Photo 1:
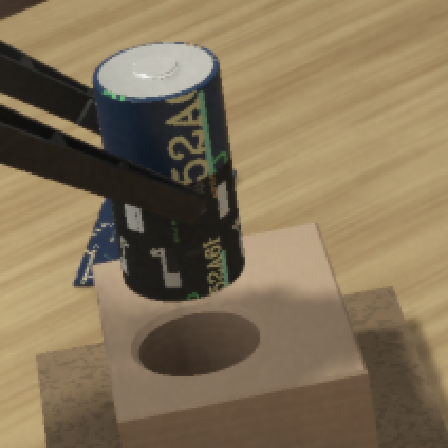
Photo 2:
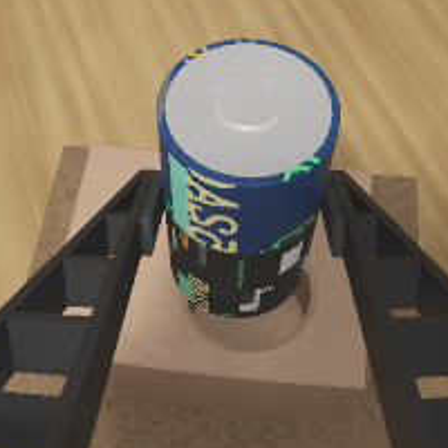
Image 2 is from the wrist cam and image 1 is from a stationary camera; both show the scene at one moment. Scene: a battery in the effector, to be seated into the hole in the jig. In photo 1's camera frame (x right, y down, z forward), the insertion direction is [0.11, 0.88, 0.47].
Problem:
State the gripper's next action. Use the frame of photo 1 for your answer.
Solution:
Shift the battery 3 mm closer to the camera. Then slide it straight in.
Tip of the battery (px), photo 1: (184, 269)
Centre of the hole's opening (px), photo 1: (198, 338)
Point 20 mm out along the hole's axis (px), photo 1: (187, 276)
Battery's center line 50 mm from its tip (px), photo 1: (161, 107)
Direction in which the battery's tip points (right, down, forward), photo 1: [0.08, 0.87, 0.49]
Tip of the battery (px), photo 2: (237, 256)
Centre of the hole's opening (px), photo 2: (248, 287)
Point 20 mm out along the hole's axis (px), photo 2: (249, 257)
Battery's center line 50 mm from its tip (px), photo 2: (246, 141)
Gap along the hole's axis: 21 mm
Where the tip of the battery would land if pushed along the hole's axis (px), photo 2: (237, 288)
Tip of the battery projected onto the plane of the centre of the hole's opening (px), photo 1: (195, 333)

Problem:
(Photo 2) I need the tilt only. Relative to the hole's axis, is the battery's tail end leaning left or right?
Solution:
Right

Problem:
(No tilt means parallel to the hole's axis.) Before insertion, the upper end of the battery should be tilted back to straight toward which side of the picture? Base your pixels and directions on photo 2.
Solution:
Left

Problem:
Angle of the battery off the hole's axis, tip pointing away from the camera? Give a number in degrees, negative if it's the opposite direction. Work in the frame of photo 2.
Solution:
-1

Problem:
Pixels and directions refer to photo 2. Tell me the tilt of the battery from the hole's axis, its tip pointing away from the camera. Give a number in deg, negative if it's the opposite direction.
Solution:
-1
